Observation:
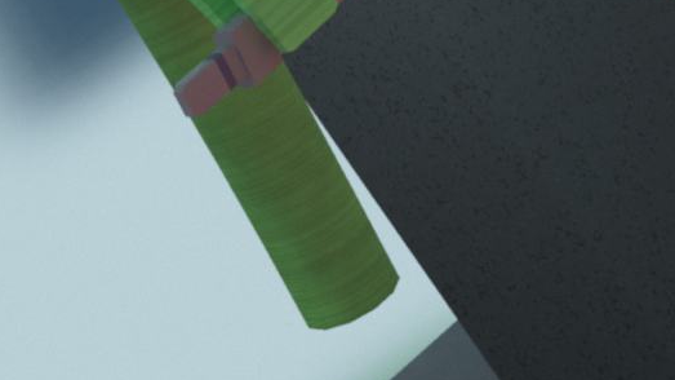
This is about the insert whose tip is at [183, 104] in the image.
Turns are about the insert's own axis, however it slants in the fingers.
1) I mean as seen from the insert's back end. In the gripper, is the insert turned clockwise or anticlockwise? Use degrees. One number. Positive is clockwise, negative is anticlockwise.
-18
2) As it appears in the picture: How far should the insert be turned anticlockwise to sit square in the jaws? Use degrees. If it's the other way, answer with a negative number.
18
